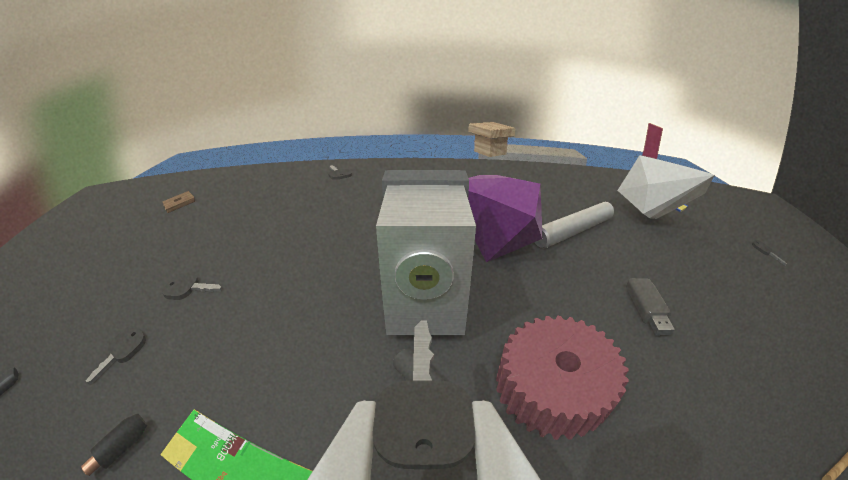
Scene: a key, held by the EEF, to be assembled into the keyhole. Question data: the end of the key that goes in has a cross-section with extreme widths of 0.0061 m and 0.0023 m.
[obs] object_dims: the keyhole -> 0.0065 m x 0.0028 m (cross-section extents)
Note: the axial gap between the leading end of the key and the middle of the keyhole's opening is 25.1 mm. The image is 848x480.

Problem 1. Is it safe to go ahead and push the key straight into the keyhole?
Yes. It's lined up and straight, so guide it straight in.

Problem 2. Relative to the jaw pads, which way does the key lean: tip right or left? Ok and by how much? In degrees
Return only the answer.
0°

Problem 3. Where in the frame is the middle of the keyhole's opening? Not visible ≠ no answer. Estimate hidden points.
(424, 277)

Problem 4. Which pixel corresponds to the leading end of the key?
(424, 322)

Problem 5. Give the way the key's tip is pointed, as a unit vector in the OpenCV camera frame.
[0.00, -0.51, 0.86]

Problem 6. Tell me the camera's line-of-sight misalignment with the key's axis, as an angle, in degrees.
45

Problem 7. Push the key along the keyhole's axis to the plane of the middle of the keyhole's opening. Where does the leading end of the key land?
(424, 277)
